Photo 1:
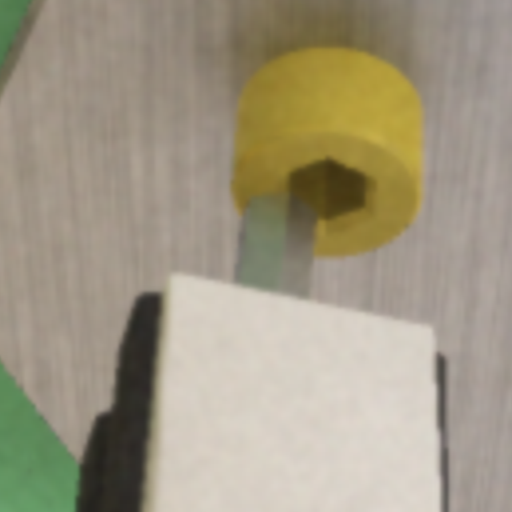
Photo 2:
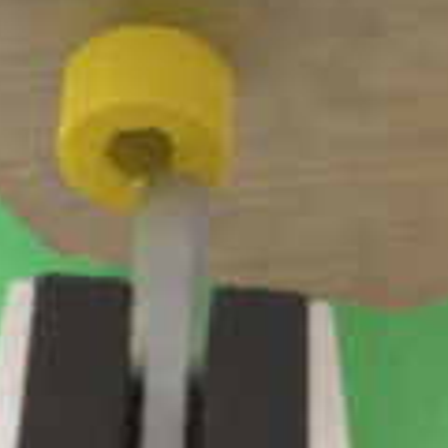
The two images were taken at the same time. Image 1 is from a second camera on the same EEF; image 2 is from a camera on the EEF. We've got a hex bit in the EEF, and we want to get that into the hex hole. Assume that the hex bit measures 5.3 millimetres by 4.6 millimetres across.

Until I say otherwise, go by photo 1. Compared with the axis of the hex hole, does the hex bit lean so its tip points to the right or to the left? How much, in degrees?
right, 2°

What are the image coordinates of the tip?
(279, 214)

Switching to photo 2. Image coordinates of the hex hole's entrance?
(143, 160)

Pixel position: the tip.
(173, 188)

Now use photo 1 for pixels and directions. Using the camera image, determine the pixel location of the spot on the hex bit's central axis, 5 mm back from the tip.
(272, 271)

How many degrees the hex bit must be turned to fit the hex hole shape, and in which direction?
14° counterclockwise

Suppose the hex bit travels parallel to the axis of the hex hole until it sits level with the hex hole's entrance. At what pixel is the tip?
(279, 212)

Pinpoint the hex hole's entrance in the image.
(326, 197)

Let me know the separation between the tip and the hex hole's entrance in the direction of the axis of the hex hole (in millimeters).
0 mm

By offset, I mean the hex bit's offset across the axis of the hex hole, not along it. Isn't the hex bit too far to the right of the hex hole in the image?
No

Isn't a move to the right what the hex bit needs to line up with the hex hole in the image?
Yes

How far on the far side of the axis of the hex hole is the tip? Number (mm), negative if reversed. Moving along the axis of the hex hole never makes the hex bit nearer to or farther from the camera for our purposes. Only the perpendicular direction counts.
2

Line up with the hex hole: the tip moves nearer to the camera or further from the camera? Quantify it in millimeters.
nearer, 2 mm

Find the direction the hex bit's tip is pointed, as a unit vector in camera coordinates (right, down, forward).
[0.05, -0.78, 0.62]

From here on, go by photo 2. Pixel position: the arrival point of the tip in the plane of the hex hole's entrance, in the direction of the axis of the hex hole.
(174, 186)
